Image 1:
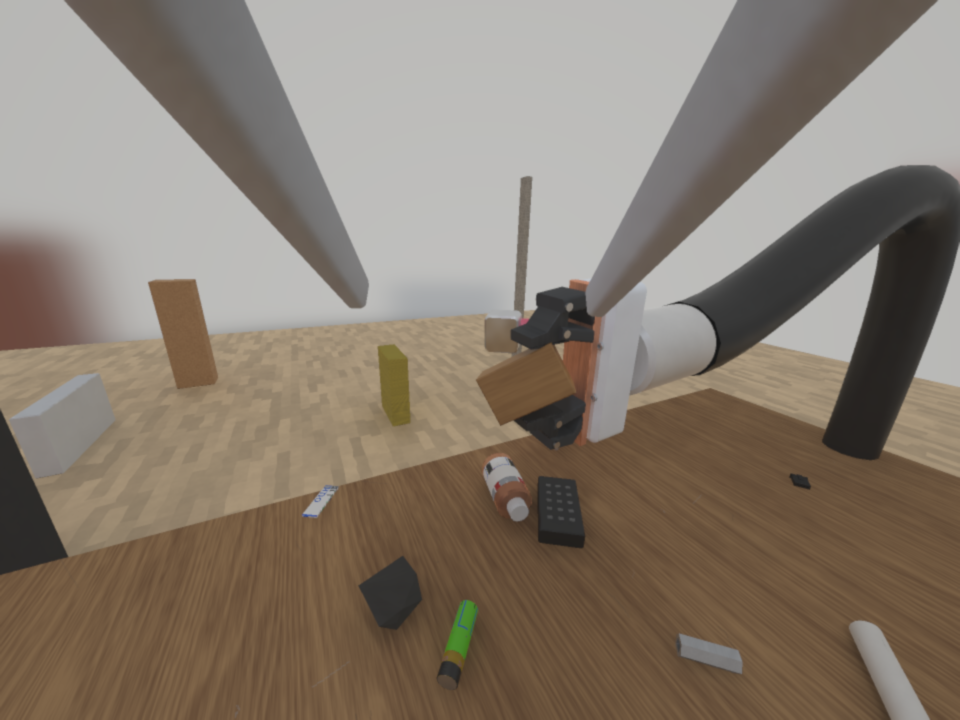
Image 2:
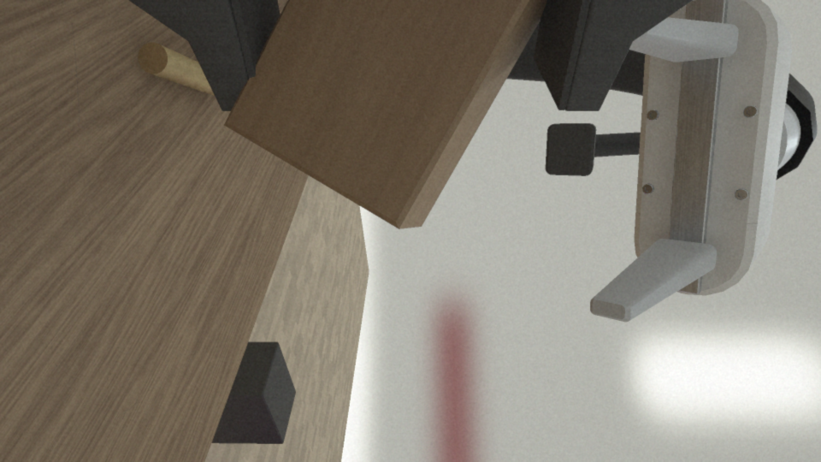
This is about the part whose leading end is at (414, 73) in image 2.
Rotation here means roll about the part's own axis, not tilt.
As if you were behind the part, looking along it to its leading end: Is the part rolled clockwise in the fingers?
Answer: yes
